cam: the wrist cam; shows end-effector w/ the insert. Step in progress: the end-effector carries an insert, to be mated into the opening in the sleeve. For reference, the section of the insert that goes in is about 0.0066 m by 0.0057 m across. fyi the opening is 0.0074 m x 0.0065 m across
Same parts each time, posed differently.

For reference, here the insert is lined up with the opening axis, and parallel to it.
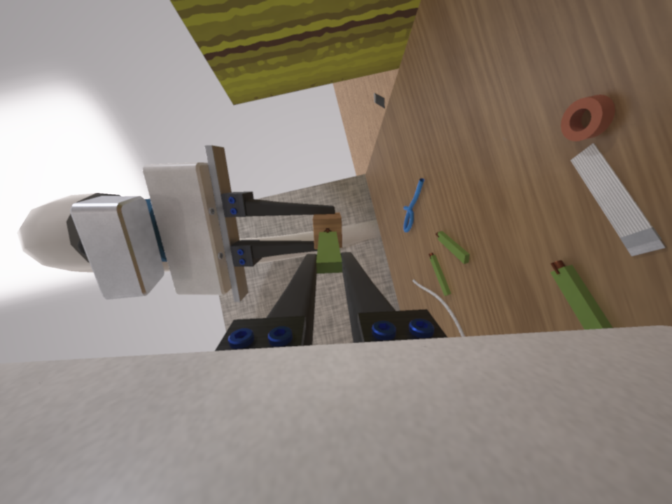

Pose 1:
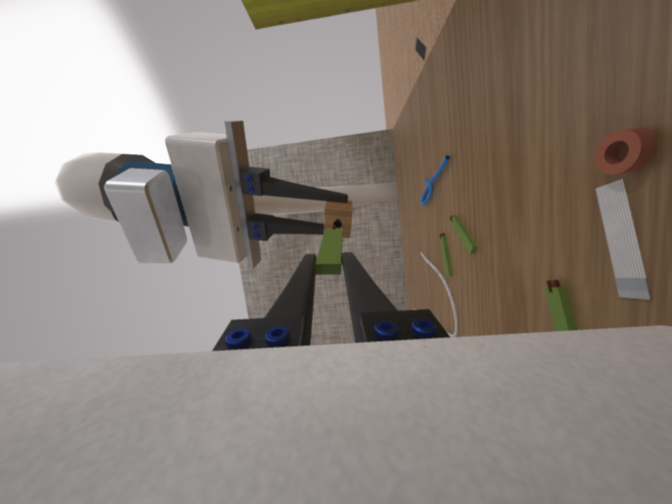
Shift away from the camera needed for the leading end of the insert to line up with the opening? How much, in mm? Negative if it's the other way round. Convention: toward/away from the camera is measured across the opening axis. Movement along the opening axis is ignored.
0.0
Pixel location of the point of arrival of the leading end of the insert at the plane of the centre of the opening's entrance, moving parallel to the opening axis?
(335, 223)
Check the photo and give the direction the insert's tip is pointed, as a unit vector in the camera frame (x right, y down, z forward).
[0.04, -0.37, 0.93]

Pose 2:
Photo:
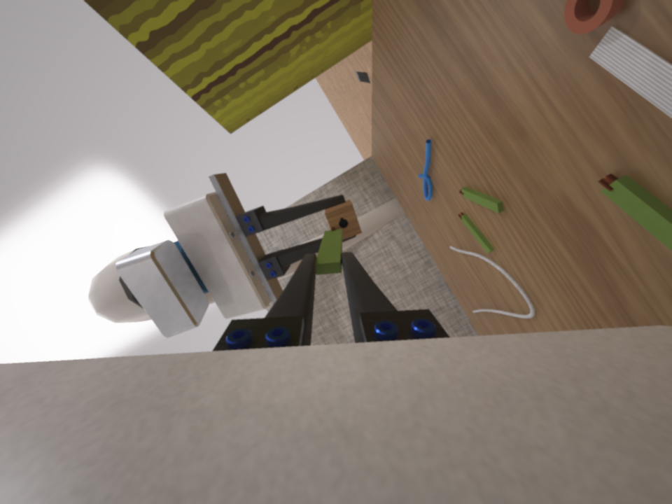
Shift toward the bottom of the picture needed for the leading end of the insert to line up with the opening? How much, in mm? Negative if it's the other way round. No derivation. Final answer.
-5.8
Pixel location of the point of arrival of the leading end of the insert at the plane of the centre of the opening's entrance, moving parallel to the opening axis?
(334, 231)
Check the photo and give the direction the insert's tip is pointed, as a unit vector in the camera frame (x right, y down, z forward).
[0.03, -0.35, 0.94]

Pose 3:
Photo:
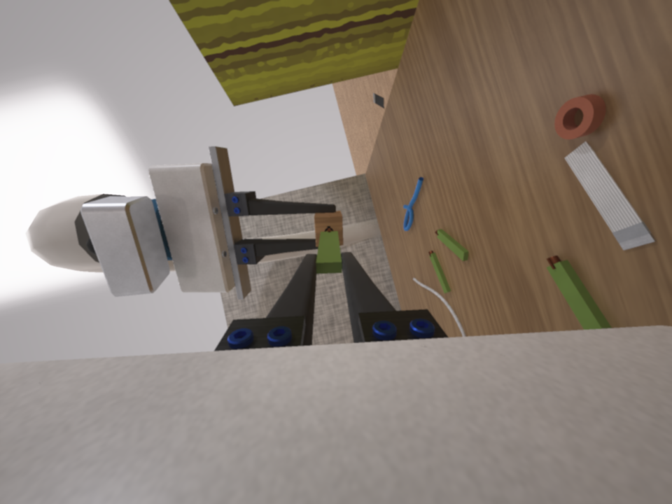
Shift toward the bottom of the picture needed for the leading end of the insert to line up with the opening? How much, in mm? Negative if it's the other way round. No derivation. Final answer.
0.0
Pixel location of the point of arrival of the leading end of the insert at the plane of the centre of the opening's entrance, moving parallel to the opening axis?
(329, 231)
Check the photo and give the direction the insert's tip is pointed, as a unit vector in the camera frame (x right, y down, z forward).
[-0.02, -0.32, 0.95]

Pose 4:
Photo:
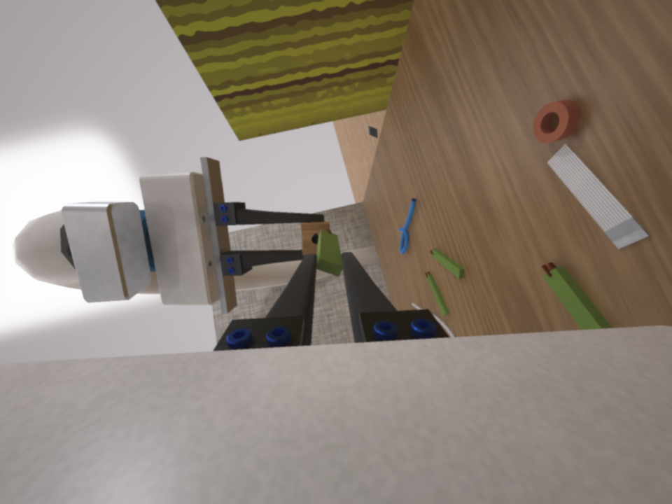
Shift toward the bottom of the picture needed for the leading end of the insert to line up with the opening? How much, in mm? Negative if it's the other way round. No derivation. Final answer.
3.9
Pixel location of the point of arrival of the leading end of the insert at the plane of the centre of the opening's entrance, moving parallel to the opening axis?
(327, 233)
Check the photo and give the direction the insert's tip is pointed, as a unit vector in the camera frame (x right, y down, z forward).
[-0.04, -0.32, 0.95]

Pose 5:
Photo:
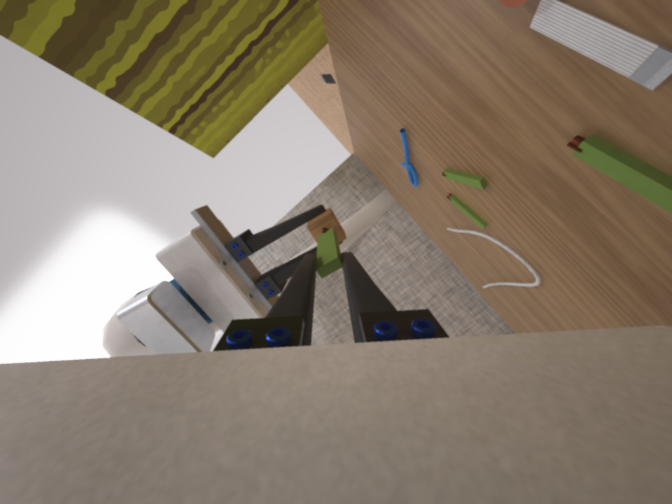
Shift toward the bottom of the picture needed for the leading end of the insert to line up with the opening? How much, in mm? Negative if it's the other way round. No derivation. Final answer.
0.0
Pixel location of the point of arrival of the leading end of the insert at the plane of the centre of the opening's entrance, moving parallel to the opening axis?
(327, 232)
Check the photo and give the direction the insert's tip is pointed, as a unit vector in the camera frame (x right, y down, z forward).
[-0.05, -0.33, 0.94]

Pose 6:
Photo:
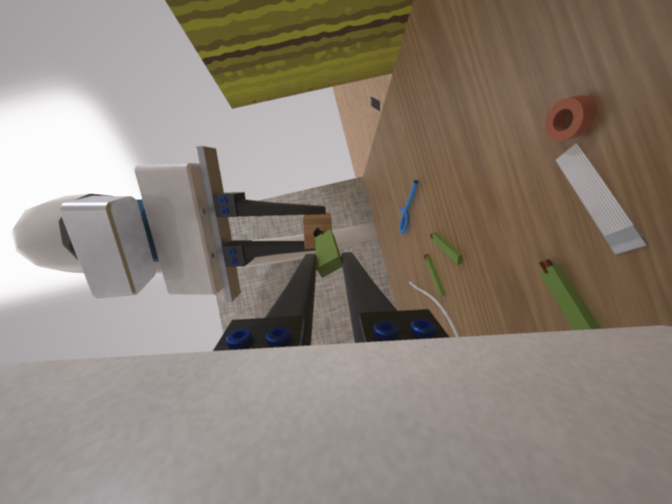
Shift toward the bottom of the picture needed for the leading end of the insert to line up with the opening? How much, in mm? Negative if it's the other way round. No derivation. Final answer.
-0.5
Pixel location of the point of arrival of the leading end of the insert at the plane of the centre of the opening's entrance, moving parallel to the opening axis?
(324, 234)
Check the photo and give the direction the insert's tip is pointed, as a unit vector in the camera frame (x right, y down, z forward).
[-0.08, -0.30, 0.95]

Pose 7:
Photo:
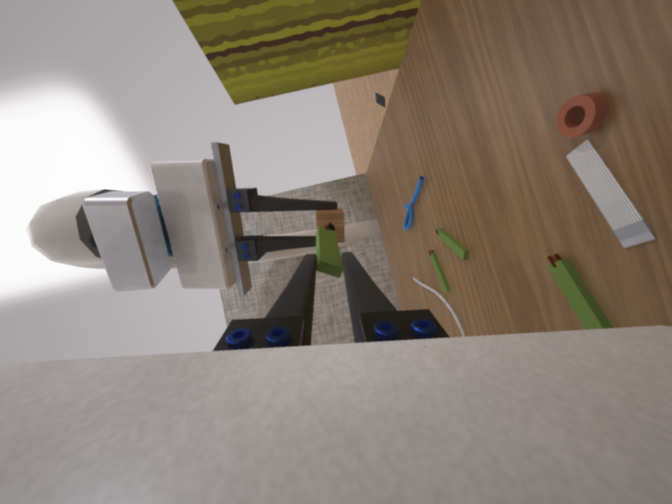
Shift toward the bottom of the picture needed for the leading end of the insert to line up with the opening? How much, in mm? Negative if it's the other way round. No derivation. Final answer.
0.5
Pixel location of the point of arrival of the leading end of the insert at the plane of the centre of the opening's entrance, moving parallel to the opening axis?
(325, 228)
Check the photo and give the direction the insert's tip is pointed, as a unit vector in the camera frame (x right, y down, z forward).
[-0.08, -0.37, 0.92]
